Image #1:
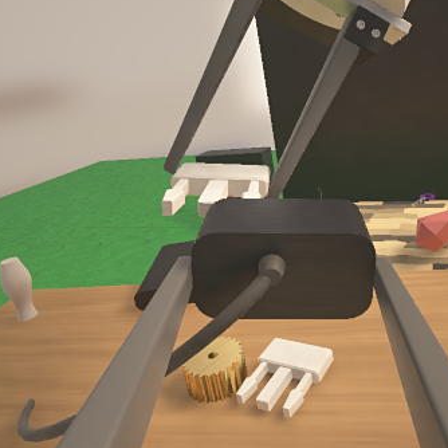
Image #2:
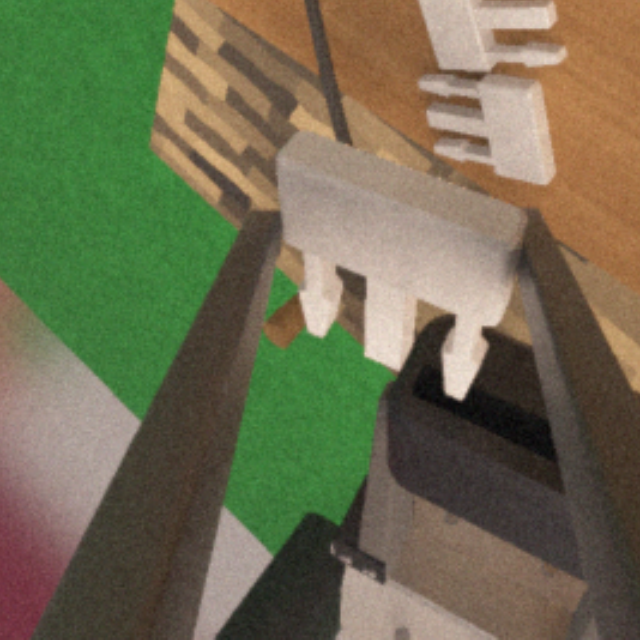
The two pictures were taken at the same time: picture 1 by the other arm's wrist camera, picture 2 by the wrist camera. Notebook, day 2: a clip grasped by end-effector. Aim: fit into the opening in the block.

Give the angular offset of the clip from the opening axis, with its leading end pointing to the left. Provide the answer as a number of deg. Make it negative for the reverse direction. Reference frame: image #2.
+1.4
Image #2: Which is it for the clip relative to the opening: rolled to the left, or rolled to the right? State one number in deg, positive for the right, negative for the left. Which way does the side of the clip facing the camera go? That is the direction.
+1.3
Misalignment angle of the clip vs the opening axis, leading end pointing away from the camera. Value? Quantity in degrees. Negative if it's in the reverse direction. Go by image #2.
-2.7
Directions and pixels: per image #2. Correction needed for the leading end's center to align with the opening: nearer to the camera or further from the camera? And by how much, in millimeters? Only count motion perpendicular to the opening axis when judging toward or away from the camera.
nearer, 6 mm
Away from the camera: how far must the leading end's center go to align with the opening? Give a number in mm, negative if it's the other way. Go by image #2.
-6
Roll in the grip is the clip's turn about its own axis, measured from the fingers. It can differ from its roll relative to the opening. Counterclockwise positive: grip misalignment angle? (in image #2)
-25.3°
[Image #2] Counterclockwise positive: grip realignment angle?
+25.3°
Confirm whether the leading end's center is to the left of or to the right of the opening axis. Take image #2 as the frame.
left
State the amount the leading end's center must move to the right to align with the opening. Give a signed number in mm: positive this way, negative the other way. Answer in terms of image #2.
+24
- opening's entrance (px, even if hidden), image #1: (274, 224)
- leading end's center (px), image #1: (208, 209)
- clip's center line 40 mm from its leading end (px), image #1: (223, 178)
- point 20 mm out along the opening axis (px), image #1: (275, 202)
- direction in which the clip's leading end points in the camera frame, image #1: [0.03, 0.28, -0.96]
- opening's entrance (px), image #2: (504, 419)
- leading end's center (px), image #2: (388, 351)
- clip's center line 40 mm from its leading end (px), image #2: (396, 220)
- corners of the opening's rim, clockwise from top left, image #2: (424, 363), (604, 446), (594, 481), (409, 393)
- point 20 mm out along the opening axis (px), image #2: (515, 369)
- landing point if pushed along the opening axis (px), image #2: (388, 372)
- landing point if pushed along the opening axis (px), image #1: (203, 219)
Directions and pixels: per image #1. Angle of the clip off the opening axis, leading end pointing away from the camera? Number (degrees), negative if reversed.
-2.8
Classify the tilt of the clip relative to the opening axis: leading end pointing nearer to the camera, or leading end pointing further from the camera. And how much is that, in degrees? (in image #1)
nearer, 2.8 degrees
